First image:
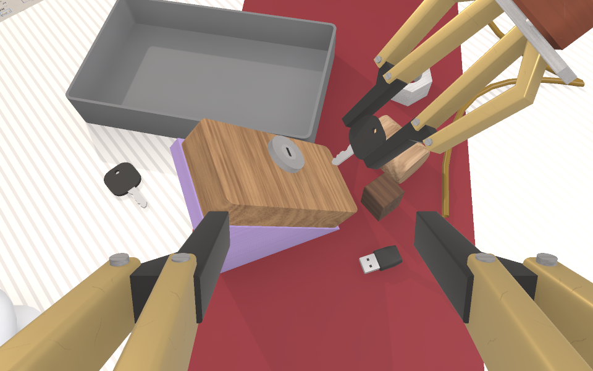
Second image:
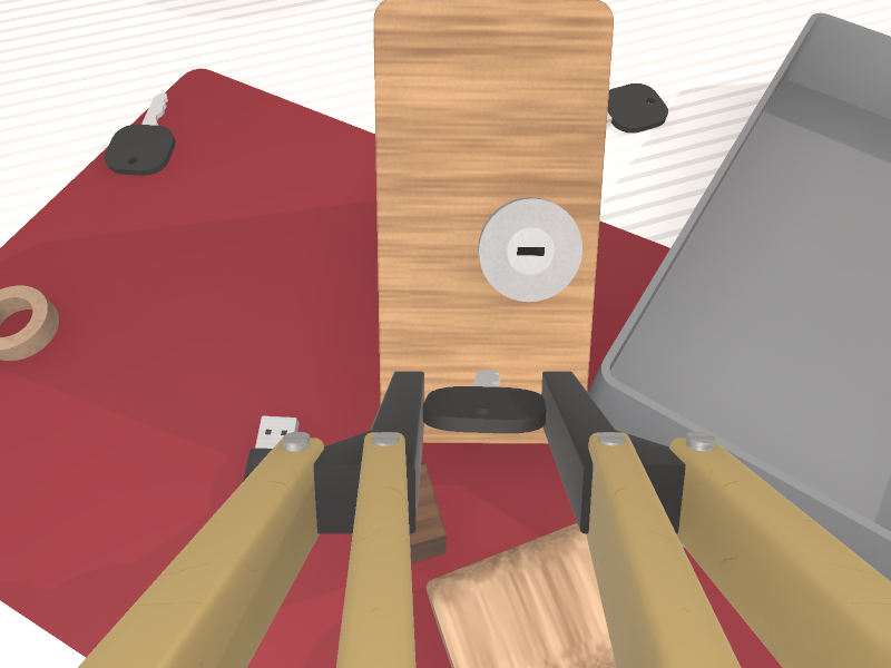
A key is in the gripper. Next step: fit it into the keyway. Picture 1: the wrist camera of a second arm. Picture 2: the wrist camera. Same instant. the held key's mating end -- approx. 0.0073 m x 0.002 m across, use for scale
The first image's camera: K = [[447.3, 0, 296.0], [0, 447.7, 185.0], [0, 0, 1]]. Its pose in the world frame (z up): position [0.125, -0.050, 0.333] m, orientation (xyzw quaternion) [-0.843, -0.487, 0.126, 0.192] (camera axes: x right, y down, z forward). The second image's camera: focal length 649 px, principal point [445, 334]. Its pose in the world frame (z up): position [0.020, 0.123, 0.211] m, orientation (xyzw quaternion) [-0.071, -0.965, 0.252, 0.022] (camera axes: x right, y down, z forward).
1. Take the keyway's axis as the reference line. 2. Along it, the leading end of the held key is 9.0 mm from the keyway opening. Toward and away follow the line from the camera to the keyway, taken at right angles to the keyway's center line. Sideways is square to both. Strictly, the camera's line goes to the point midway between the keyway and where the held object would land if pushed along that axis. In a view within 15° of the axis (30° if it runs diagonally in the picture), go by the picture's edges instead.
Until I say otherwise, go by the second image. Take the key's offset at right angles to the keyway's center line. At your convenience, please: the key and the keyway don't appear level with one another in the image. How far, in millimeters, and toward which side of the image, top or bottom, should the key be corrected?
Toward the top, 33 mm
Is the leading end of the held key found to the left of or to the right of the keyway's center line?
Left
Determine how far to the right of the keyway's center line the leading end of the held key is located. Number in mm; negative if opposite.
-11
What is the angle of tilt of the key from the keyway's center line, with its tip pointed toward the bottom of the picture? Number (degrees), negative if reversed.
+6
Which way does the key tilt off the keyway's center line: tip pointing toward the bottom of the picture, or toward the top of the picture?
Down
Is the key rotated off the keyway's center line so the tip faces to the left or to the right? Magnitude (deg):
6° right
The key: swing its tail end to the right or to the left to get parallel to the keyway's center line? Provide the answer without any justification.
Right
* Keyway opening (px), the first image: [288, 151]
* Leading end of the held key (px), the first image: [332, 163]
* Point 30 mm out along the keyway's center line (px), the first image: [317, 125]
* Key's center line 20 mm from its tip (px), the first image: [351, 148]
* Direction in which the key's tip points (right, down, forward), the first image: [-0.60, 0.46, 0.65]
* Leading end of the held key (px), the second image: [490, 373]
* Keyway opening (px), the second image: [530, 251]
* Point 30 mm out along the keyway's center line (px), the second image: [546, 269]
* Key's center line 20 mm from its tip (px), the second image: [487, 391]
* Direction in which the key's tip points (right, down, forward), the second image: [0.10, -0.16, 0.98]
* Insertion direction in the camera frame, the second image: [0.00, -0.27, 0.96]
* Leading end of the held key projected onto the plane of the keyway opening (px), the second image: [488, 363]
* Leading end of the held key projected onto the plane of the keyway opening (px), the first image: [324, 169]
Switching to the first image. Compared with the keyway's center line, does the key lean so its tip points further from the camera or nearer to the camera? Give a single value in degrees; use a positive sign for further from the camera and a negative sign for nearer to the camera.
+8
